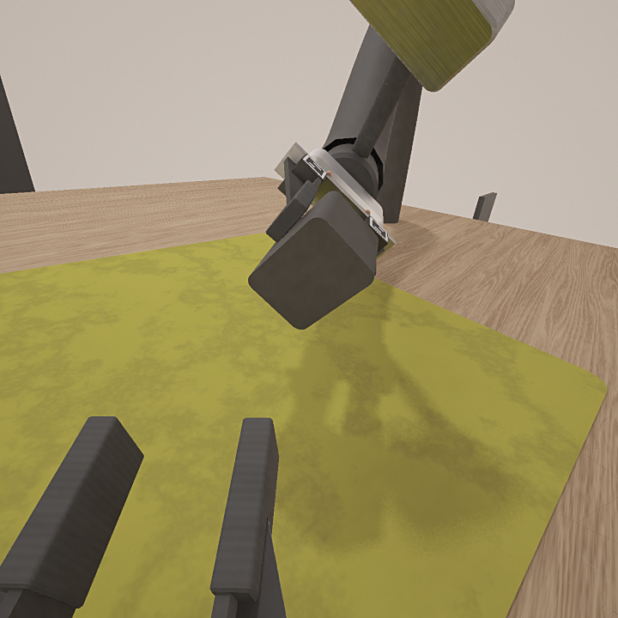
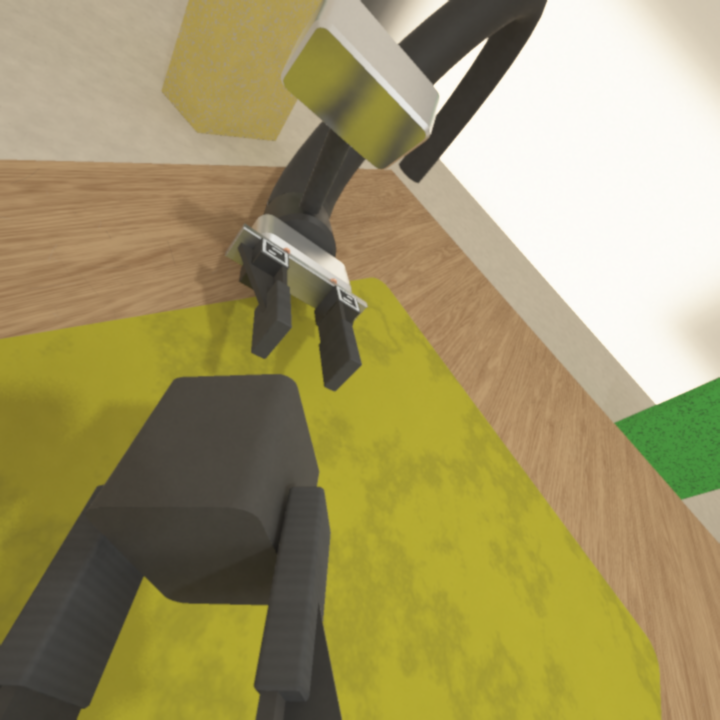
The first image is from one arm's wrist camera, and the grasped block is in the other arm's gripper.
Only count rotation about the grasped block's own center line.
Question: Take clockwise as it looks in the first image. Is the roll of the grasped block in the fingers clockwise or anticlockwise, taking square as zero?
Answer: Clockwise
